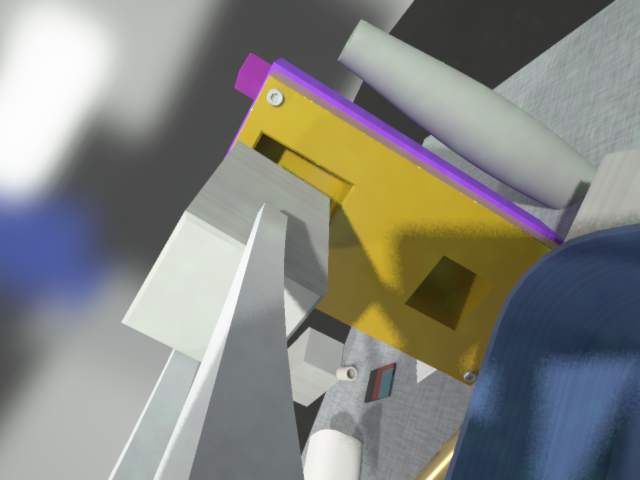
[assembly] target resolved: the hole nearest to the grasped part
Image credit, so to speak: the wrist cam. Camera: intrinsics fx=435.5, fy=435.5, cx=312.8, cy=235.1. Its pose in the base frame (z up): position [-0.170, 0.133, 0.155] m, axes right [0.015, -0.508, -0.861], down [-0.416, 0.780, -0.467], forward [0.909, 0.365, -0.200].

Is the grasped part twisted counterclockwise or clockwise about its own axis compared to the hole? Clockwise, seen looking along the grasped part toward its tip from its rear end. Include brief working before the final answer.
Across its tip, its midline runs from (217, 183) to (299, 233)
Matched to the hole, that would run from (215, 185) to (300, 231)
So it's rolled about 3° clockwise
Answer: clockwise
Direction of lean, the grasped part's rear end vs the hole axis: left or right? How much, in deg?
1° left
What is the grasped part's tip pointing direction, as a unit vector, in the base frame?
[1.00, -0.05, 0.00]
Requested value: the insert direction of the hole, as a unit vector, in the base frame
[1.00, 0.00, 0.00]
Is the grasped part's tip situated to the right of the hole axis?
no
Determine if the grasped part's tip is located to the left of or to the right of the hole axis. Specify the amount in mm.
8.5 mm left
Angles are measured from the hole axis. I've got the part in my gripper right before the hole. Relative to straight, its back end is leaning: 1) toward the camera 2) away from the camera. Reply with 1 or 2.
2
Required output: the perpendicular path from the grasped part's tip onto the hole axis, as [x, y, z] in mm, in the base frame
[0.0, -2.9, -8.0]
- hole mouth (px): (283, 203)
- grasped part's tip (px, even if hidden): (259, 209)
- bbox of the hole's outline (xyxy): [216, 133, 353, 264]
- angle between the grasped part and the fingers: 5°
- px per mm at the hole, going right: 2.5
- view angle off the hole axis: 21°
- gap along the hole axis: 10.9 mm
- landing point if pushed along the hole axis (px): (262, 199)
